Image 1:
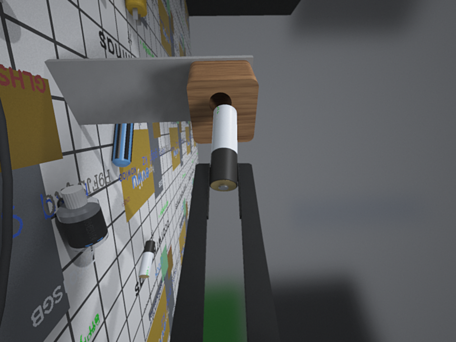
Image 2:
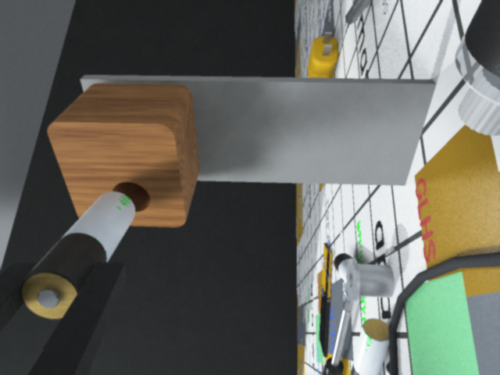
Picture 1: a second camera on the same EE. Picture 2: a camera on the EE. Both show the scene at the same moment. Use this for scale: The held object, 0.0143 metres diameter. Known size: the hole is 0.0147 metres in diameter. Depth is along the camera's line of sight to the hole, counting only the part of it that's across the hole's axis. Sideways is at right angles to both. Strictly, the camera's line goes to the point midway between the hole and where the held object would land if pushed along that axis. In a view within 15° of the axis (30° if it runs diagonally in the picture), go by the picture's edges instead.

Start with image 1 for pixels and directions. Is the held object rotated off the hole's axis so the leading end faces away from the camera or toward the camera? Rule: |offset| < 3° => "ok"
Toward
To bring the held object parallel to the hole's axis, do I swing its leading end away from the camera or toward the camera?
Away
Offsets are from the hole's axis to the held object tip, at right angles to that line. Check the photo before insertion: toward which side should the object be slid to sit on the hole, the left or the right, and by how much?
The left, 2.3 mm
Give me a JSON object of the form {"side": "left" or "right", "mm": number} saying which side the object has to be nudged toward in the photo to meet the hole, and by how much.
{"side": "left", "mm": 2.3}
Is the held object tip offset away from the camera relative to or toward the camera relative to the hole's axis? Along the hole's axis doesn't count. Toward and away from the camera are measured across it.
Away
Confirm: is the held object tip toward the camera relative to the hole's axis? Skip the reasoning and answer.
No
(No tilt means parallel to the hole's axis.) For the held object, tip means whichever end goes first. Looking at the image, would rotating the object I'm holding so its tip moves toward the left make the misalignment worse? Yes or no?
No
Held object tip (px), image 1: (225, 113)
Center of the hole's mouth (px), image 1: (220, 103)
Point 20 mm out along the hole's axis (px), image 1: (221, 119)
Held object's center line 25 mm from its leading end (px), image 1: (224, 145)
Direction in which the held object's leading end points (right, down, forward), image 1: [0.01, -0.86, 0.51]
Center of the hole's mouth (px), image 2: (131, 197)
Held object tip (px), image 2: (115, 209)
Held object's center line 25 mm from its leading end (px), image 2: (89, 243)
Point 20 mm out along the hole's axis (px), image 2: (113, 233)
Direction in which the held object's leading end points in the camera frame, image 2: [-0.03, -0.35, 0.94]
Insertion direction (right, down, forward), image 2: [0.05, -0.59, 0.80]
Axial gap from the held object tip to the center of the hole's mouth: 9.4 mm
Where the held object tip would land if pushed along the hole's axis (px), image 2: (123, 193)
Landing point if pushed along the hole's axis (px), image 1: (224, 105)
